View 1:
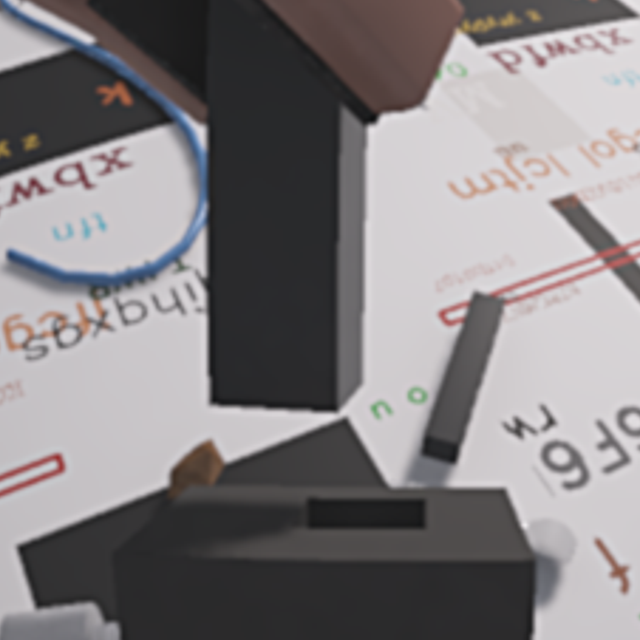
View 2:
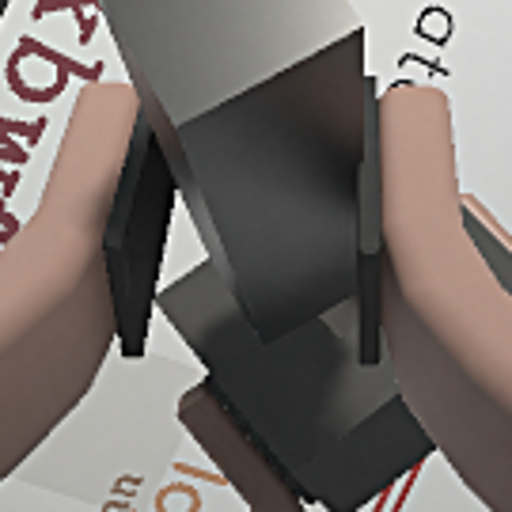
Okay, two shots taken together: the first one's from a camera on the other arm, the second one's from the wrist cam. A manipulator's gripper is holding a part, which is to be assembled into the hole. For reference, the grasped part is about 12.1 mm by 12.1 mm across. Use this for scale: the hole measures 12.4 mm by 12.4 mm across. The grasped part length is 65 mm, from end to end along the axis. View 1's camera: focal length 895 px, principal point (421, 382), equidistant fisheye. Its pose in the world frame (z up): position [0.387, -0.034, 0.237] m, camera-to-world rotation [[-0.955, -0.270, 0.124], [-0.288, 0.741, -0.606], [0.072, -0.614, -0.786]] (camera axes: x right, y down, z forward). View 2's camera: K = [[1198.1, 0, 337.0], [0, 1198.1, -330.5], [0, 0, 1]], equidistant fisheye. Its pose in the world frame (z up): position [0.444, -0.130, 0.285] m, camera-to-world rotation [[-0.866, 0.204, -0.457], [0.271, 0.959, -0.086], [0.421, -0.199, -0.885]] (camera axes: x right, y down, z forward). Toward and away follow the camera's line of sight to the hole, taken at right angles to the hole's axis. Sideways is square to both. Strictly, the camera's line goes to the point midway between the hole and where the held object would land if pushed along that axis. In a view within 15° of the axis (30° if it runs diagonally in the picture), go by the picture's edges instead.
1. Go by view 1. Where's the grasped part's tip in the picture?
(289, 394)
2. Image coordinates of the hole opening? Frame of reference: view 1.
(362, 512)
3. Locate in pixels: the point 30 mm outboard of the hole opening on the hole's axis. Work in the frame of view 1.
(360, 199)
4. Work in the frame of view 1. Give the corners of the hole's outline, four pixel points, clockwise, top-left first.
(307, 497), (426, 498), (426, 529), (290, 528)
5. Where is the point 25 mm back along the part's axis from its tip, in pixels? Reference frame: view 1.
(290, 130)
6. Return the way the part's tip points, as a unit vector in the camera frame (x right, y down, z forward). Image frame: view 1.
[-0.02, 0.98, 0.22]
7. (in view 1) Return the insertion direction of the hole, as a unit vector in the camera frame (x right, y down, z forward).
[0.00, 0.99, 0.10]
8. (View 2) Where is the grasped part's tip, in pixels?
(284, 271)
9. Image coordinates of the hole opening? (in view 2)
(348, 267)
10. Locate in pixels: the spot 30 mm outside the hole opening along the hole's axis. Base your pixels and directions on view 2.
(314, 166)
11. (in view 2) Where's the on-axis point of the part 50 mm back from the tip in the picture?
(241, 93)
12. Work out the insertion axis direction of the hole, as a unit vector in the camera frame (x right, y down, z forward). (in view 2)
[0.11, 0.73, 0.67]
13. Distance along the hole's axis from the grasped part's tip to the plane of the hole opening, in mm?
11 mm
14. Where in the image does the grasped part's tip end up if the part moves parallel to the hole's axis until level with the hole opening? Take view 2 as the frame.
(300, 302)
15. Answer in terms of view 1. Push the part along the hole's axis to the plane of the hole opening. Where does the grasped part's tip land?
(292, 511)
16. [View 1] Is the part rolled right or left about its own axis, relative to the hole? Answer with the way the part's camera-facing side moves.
left
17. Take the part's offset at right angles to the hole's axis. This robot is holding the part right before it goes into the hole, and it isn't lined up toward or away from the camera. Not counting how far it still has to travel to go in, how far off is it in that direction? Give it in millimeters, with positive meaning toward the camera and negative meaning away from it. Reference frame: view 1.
-1 mm
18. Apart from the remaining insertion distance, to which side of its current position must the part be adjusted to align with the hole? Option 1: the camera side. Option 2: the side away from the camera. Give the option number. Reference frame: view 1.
1
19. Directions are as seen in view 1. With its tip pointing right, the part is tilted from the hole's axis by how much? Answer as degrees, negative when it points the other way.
-0.6
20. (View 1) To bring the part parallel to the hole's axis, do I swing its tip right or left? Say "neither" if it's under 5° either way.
neither
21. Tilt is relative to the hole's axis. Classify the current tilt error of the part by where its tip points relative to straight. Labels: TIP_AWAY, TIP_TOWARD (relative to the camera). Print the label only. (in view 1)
TIP_AWAY
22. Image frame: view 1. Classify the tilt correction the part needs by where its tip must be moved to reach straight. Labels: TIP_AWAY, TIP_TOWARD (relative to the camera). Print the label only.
TIP_TOWARD
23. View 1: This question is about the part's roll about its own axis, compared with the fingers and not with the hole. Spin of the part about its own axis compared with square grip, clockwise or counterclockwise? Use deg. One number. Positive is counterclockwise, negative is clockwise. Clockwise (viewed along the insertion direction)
32.0
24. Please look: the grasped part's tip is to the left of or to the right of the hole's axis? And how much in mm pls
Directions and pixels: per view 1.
left, 7 mm
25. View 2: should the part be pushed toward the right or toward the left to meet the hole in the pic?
toward the right
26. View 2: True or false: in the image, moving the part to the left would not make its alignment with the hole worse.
False
